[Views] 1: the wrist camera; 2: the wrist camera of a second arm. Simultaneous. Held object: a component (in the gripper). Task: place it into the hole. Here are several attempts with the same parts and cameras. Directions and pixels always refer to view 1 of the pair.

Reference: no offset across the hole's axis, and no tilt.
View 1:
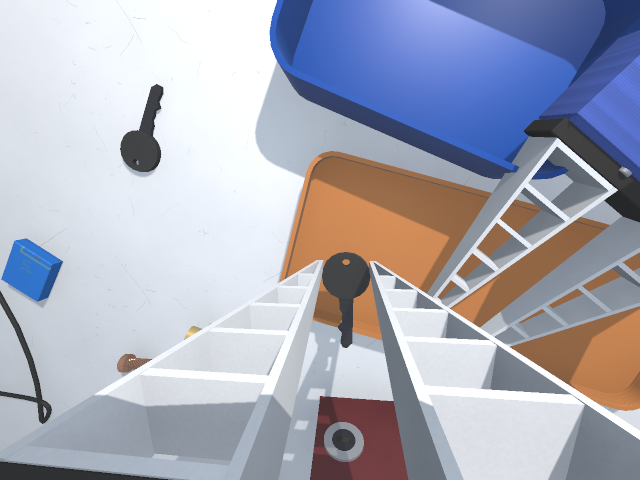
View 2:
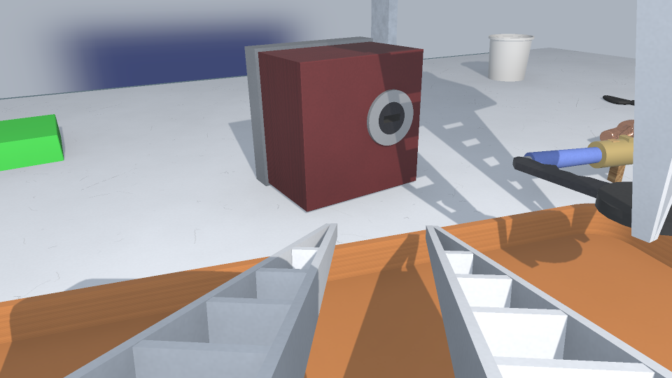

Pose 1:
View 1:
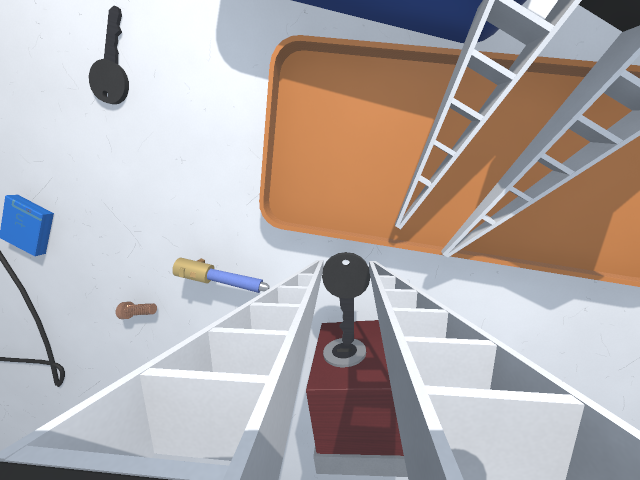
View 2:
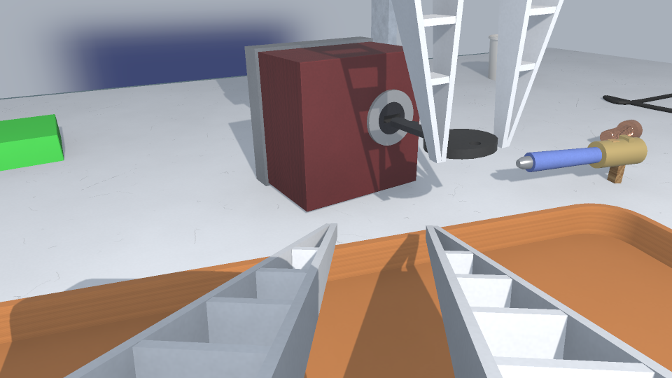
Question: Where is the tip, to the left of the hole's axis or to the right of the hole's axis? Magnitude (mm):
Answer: 1.7 mm right
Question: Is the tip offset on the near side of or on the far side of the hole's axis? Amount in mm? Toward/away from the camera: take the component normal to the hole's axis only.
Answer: 0.5 mm to the near side
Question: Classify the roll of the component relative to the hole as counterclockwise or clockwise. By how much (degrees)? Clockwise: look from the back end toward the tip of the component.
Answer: 1.9° counterclockwise
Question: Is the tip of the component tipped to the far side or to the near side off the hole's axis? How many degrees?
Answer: 3.2° to the far side
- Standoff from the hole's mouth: 3.9 mm
